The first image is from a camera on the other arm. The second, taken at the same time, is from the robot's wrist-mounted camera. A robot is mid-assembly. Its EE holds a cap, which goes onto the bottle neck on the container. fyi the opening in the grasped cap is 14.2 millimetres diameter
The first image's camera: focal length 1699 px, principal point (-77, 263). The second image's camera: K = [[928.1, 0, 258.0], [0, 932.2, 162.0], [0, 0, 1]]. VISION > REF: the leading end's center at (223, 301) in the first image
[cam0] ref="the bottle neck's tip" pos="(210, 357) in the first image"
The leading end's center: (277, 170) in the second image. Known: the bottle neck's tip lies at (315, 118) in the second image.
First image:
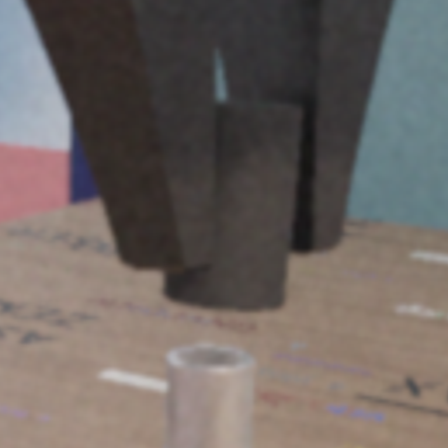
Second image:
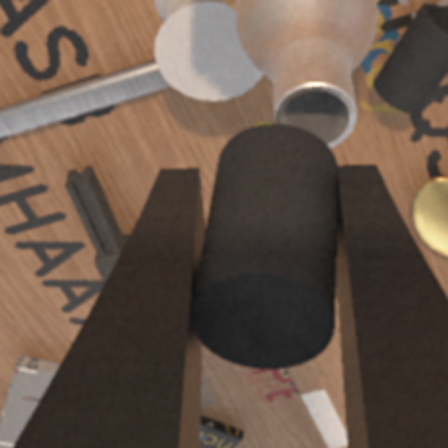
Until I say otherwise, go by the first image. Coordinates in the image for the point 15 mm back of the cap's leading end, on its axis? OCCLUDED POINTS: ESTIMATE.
(231, 201)
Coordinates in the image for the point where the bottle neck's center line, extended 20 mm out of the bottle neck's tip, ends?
(215, 223)
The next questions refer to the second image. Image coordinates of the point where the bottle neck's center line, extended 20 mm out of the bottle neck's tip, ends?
(323, 204)
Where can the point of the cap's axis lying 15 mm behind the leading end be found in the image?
(270, 241)
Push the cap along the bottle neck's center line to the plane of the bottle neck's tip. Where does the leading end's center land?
(277, 143)
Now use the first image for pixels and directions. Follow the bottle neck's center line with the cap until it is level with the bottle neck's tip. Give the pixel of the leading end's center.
(221, 344)
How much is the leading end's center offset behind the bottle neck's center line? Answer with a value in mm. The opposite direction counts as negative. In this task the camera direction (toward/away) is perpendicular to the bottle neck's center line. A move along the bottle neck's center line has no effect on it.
7.3
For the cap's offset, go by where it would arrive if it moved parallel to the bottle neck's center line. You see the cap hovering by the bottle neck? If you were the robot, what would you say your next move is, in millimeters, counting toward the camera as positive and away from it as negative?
+7.3 mm
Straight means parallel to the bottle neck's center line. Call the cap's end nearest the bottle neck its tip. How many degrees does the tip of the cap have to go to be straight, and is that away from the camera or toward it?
5°, away from the camera
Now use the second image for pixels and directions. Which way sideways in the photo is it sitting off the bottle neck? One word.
left
